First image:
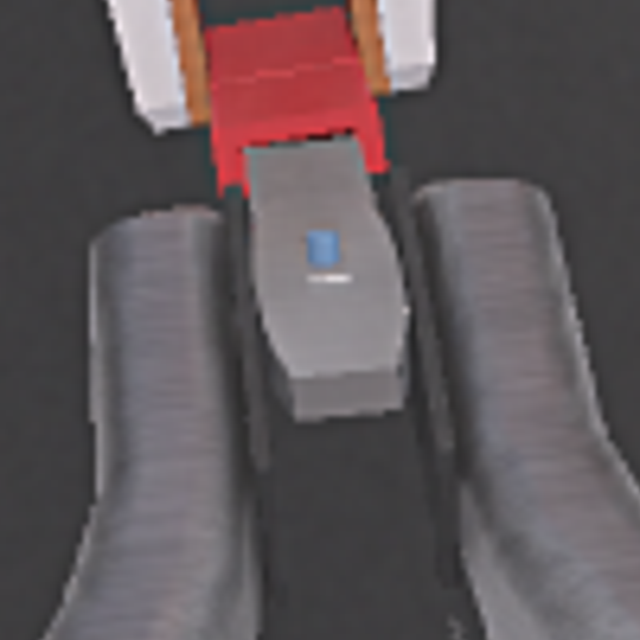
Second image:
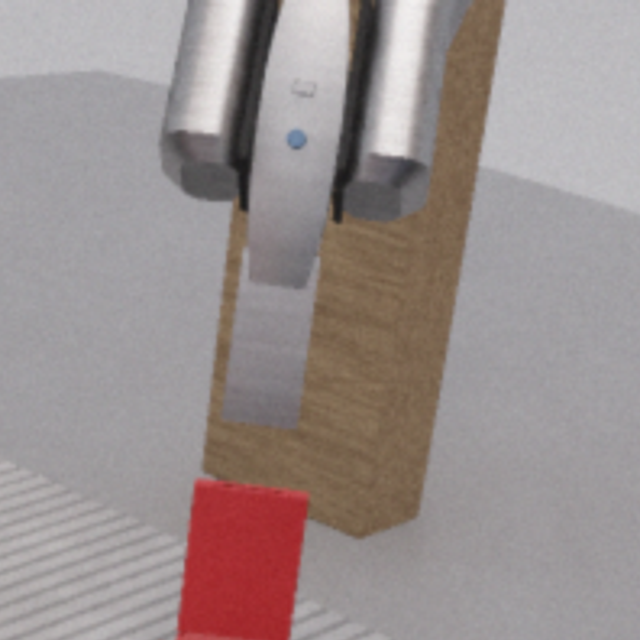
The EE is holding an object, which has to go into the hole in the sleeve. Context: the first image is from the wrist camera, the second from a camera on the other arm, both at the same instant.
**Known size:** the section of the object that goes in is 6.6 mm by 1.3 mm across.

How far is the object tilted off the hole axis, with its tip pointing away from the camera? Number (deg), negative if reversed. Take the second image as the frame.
-2.9
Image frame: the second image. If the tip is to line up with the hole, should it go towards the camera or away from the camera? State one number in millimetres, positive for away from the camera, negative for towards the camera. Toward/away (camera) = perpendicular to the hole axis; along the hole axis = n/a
1.2
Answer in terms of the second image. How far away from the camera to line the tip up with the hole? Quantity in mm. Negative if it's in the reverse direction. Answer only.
1.2
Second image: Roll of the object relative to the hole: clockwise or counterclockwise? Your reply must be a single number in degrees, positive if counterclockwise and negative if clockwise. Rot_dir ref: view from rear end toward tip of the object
-3.9
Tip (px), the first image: [301, 152]
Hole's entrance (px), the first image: [299, 150]
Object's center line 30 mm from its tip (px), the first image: [333, 323]
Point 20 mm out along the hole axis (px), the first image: [315, 233]
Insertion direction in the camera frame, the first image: [-0.07, -0.17, 0.98]
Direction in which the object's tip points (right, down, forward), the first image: [-0.08, -0.22, 0.97]
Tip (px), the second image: [259, 424]
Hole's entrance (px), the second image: [252, 488]
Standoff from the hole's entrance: 5.9 mm
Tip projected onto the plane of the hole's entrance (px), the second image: [250, 490]
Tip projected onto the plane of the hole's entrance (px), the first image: [297, 130]
